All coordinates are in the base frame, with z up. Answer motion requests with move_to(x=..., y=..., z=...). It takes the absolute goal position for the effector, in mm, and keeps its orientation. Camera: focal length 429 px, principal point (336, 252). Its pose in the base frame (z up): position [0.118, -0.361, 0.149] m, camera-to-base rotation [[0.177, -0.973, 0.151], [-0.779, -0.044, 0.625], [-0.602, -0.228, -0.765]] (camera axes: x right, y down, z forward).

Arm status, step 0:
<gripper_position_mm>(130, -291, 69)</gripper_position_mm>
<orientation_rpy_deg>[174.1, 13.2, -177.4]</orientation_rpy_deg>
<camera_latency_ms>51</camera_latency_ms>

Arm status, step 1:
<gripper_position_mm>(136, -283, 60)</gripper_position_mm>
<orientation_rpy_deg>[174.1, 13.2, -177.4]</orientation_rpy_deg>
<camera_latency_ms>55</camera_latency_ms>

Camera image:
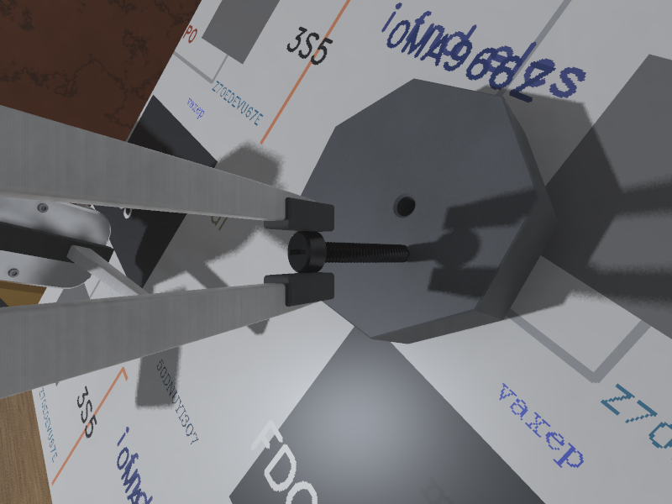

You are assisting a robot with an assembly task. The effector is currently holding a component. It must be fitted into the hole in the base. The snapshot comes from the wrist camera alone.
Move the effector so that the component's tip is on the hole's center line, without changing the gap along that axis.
move_to(x=153, y=-279, z=60)
